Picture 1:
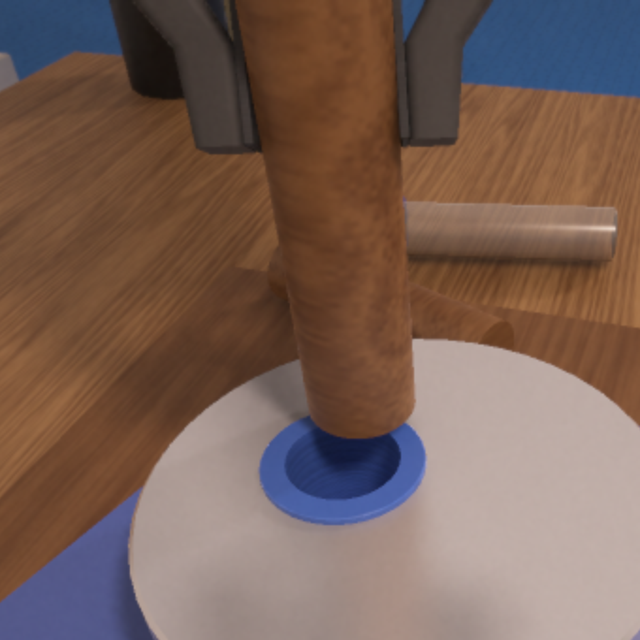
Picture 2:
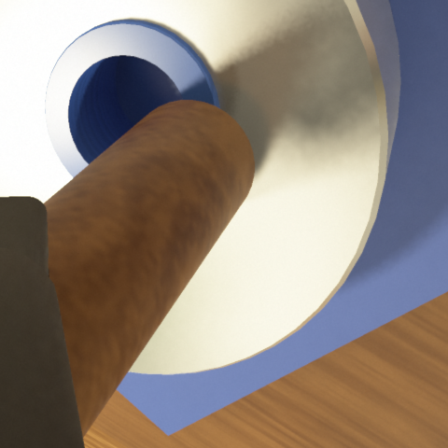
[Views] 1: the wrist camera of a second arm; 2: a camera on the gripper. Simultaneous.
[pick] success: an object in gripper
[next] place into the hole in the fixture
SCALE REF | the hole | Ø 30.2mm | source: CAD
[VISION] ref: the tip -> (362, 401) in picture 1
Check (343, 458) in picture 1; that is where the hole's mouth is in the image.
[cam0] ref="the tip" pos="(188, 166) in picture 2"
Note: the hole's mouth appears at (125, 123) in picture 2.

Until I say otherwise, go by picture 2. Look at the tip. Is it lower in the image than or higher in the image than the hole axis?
Lower
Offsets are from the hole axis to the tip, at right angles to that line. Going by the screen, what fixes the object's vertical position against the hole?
Bring it higher
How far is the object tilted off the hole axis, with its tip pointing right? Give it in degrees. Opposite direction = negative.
3
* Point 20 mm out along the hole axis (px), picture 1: (334, 398)
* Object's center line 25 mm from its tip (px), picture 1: (353, 327)
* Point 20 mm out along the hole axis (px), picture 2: (89, 157)
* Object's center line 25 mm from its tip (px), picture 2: (143, 216)
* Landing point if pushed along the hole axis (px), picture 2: (194, 158)
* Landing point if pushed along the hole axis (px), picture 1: (363, 415)
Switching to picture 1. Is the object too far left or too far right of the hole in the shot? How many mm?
Right, 6.9 mm
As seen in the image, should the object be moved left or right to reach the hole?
Left
